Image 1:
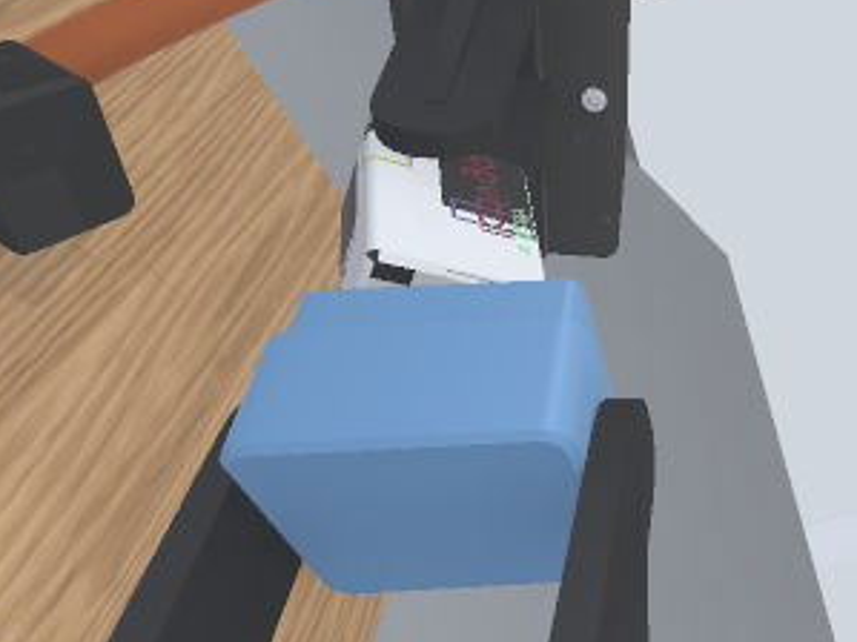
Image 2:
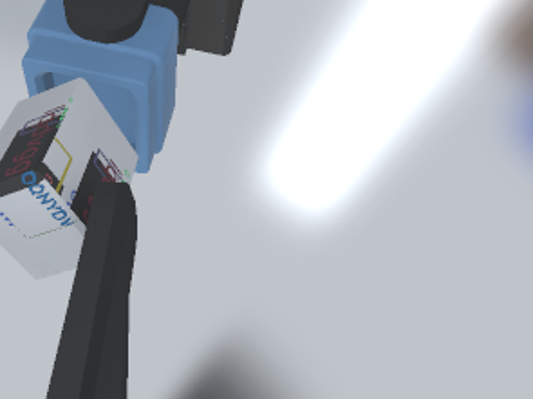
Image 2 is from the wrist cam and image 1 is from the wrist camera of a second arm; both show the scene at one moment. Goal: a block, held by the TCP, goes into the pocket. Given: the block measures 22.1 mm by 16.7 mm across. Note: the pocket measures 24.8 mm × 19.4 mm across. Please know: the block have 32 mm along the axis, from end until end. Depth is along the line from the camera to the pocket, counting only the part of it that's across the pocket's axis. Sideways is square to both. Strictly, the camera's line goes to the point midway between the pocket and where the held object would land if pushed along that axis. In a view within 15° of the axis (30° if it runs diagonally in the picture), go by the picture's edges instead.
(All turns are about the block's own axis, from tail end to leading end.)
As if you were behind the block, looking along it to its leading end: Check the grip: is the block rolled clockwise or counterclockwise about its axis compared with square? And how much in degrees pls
21° counterclockwise
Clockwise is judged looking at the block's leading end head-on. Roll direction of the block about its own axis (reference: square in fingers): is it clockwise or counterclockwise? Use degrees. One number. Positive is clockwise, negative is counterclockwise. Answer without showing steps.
21
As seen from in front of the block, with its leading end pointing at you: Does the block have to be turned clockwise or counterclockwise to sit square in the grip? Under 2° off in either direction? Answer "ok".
counterclockwise
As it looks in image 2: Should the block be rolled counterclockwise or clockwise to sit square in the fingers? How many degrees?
21° clockwise
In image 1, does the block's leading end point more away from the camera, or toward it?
toward
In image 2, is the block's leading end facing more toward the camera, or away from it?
away
